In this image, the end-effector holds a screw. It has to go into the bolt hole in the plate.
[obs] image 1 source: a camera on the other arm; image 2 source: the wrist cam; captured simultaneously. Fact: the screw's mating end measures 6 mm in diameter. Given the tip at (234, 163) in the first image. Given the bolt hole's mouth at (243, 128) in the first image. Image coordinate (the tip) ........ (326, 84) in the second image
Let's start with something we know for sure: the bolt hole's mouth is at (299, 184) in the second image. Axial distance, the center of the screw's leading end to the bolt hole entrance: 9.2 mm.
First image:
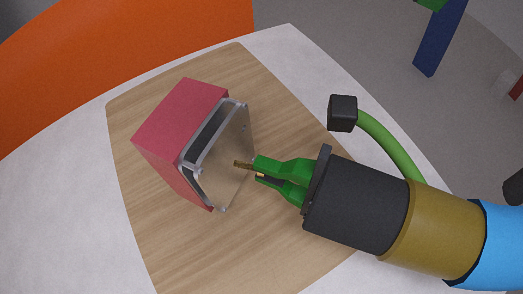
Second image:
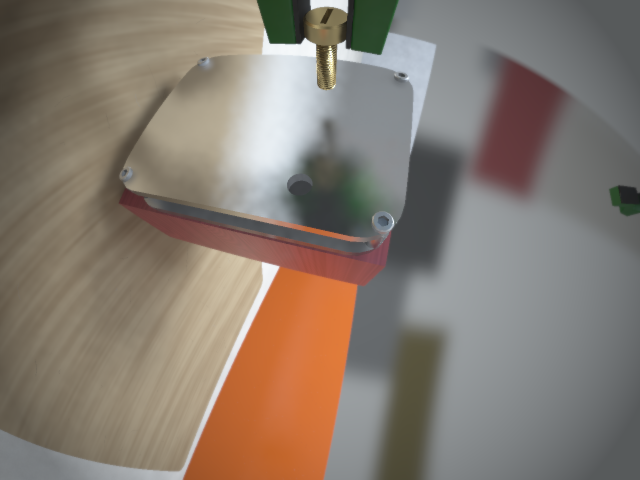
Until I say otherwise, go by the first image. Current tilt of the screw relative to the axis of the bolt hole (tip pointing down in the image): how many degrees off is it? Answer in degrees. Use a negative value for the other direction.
+9.7
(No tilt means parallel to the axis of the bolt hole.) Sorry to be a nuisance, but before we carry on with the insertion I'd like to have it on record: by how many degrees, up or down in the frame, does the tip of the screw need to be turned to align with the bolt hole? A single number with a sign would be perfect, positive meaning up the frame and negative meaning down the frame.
+9.7°
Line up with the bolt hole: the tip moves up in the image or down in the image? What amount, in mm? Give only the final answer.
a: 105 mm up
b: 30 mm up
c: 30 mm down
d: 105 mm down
b
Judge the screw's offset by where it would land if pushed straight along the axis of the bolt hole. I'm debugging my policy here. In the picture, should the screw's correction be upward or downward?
Upward
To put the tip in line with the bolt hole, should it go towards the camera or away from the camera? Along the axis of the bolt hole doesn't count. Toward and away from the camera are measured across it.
away
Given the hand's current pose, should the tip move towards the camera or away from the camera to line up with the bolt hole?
away
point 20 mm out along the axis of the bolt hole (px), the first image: (263, 135)
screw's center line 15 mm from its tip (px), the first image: (251, 166)
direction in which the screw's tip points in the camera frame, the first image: [-0.95, -0.19, 0.23]
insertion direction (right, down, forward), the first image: [-0.90, -0.35, 0.27]
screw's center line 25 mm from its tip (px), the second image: (326, 22)
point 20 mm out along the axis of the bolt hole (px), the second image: (291, 137)
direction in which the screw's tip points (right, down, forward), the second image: [-0.01, 0.12, 0.99]
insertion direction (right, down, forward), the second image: [0.00, 0.29, 0.96]
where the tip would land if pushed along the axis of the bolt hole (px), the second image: (326, 104)
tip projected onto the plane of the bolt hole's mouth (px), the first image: (224, 158)
